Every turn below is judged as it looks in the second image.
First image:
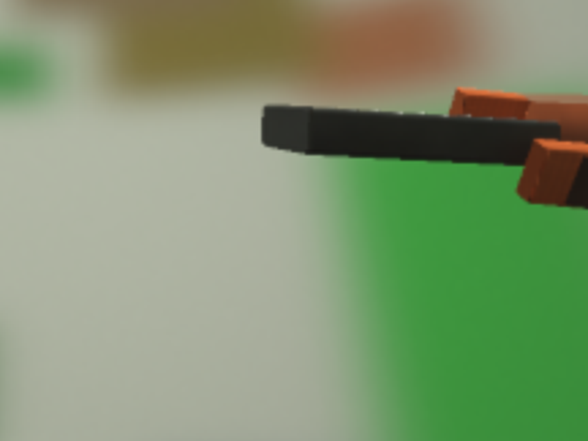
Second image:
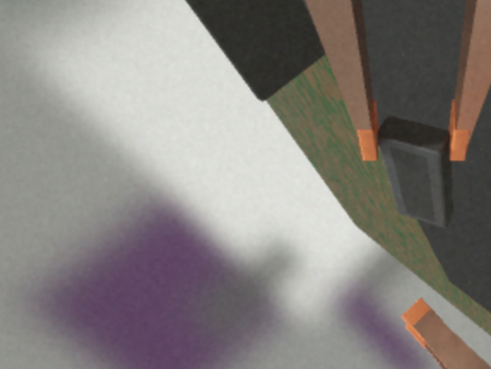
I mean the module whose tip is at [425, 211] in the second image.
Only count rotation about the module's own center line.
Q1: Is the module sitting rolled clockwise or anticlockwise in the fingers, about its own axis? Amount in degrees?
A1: 22° clockwise

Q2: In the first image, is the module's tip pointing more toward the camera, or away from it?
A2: toward
